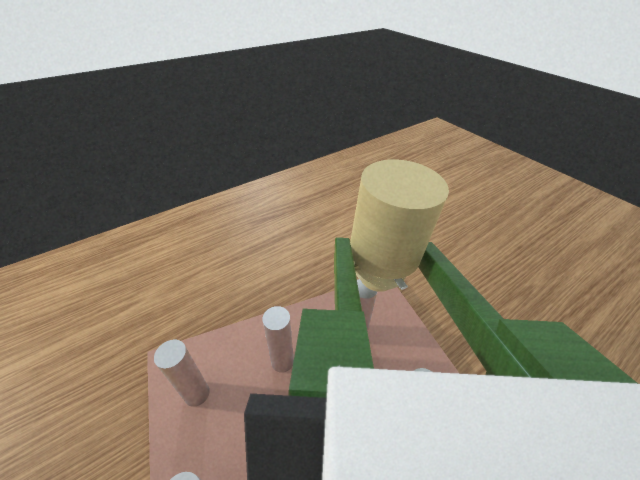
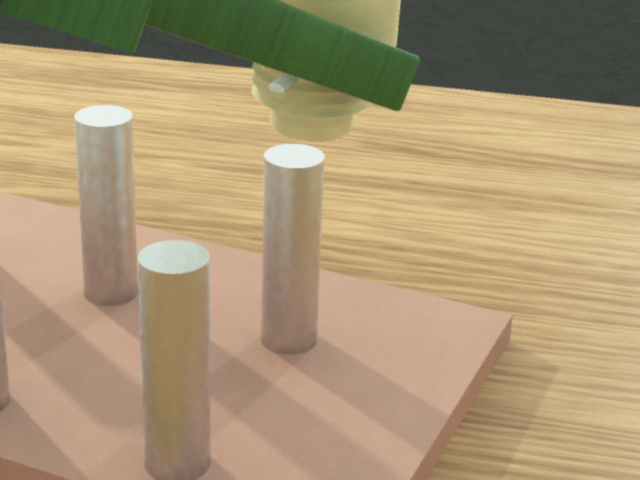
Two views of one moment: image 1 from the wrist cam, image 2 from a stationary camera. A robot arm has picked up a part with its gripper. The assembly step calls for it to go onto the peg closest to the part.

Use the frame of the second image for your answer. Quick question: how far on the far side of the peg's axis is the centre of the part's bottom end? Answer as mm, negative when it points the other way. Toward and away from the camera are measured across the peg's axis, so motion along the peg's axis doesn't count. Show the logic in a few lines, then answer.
The second image: leading end at (311, 124), peg at (294, 155)
The first image: leading end at (377, 277), peg at (365, 288)
Let g be the gap along the axis, d the offset away from the second image's camera, and s the offset to the right in the second image
s ≈ 4.1 mm
In the second image it looks 8.0 mm out along the axis: 0.92 g + 0.4 d = 8.0
In the first image it looks 5.9 mm across the axis (right is positive): -0.87 d + 0.49 s = 5.9
Solving: g = 10.6 mm, d = -4.5 mm
So: -4.5
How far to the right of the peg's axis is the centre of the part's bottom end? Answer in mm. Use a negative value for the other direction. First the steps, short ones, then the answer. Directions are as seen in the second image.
Leading end at (311, 124), peg at (294, 155)
Gap along the axis ≈ 10.7 mm
Pushed straight on, it lands at (309, 163)
Its miss has a component of 15.9 px to the right
Scale that way ≈ 3.86 px/mm
Offset = 15.9 / 3.86 = 4.1 mm
So: +4.1
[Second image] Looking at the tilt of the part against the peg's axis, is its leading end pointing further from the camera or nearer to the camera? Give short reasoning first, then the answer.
If it were straight, the part would be seen about 68° from end-on
It's seen about 66° from end-on
Its rear end leans 68 - 66 = 2° nearer to the camera, so its leading end points further from the camera
So: further
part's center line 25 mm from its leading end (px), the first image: (385, 249)
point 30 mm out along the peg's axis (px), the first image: (371, 255)
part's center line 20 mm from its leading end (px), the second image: (315, 50)
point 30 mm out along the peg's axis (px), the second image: (297, 45)
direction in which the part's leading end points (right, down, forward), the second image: [-0.06, 0.88, 0.48]
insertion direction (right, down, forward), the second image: [-0.04, 0.89, 0.46]
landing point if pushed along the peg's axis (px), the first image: (374, 288)
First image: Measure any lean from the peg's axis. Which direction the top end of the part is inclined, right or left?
It is inclined to the right.
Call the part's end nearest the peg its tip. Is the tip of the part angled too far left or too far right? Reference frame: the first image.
Too far left
